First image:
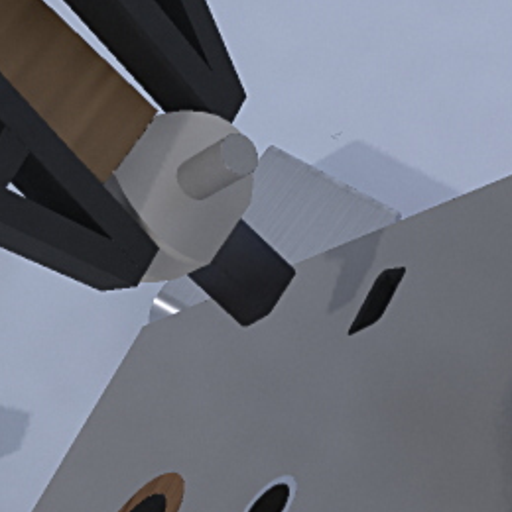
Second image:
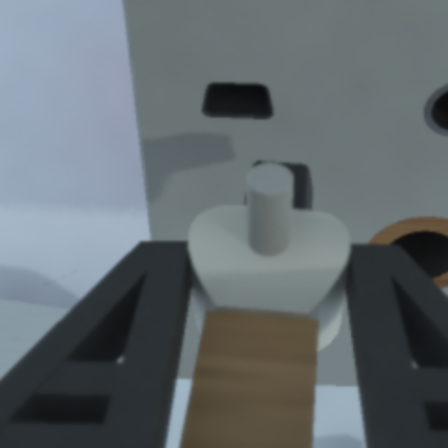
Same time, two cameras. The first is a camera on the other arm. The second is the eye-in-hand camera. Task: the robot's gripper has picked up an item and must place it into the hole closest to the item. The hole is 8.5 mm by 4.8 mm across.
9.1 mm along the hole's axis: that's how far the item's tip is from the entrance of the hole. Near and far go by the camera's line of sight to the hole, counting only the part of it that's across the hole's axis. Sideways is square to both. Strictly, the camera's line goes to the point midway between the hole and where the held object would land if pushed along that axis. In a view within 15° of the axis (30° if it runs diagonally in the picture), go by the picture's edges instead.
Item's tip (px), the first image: (272, 297)
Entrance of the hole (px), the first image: (378, 298)
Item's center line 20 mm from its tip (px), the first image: (139, 172)
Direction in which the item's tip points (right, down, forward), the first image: [0.73, 0.64, 0.25]
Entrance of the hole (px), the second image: (237, 100)
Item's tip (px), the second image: (280, 175)
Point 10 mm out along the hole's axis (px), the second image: (232, 151)
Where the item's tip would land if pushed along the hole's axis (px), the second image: (281, 129)
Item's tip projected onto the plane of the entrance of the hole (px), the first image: (332, 347)

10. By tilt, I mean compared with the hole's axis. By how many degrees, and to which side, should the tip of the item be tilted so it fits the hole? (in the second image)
4° to the left

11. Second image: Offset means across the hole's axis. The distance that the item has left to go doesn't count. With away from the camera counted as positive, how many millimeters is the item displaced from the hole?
4.2 mm

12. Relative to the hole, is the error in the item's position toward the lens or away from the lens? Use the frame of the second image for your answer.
Away from the lens

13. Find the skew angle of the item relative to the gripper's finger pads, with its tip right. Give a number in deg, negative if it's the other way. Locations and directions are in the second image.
5

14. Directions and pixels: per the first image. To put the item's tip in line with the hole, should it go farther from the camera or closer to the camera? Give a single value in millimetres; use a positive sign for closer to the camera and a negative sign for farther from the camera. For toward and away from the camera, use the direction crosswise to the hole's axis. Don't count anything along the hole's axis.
0.5

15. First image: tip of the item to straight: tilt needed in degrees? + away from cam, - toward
+2°

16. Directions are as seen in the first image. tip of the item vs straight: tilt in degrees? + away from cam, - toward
-2°
